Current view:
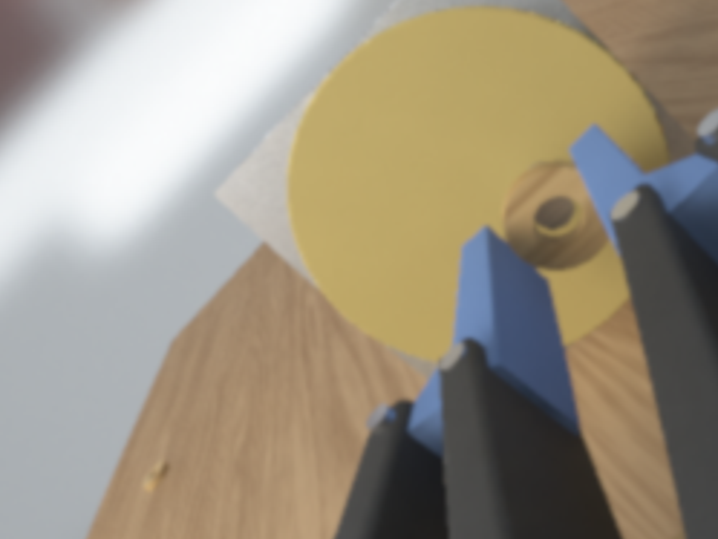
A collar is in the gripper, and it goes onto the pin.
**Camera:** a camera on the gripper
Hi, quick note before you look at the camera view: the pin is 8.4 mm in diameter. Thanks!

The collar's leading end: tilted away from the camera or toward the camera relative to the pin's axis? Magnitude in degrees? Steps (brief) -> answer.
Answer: If it were straight, the collar would be seen about 23° from end-on
It's seen about 23° from end-on
Its tail end leans 23 - 23 = 0°
=> 0 degrees
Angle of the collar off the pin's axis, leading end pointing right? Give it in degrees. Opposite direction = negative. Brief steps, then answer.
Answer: Leading end at (556, 211)
10 mm back along its center line: (563, 232)
If it were straight, that would be at (563, 232)
The difference has a component of 0.0 px right
At about 5.64 px/mm, that's 0.0 / 5.64 = 0.0 mm
Its tail end leans asin(0.0 / 10) = 0° that way
=> 0
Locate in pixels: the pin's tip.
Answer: (553, 210)
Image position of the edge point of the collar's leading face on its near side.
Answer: (541, 162)
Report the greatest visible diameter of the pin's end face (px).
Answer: 44 px
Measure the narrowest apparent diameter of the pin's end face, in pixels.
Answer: 39 px
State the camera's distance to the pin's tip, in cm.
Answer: 14.5 cm
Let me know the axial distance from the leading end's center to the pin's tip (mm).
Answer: 2.1 mm
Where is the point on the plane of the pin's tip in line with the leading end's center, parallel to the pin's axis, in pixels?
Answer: (555, 207)
